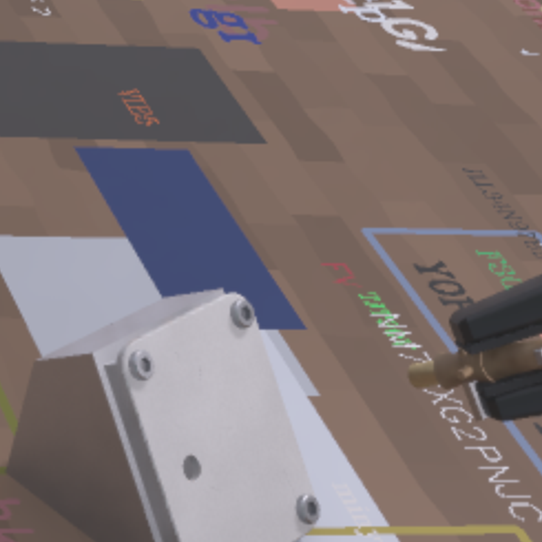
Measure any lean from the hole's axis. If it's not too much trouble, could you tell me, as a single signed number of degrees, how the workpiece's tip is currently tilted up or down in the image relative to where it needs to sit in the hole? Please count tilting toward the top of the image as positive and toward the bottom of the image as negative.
-3°
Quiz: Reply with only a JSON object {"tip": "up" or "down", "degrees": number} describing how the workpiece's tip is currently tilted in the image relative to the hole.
{"tip": "down", "degrees": 3}
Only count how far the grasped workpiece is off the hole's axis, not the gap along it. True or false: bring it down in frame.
True
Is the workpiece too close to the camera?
Yes.
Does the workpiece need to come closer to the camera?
No.
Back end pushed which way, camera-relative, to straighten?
Toward the camera.
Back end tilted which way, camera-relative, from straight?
Away from the camera.
